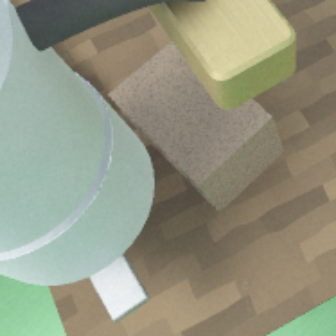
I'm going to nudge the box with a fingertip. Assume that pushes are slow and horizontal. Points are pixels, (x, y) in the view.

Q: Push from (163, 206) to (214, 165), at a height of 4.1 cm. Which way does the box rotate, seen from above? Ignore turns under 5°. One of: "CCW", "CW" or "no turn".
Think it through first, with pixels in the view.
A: In the view, it goes mostly right.
The center of mass is at (201, 124). Projected to the push's height, it's at (193, 111).
The push's line passes below the center of mass.
Pushing right, below the center of mass, turns it counterclockwise.
Answer: CCW
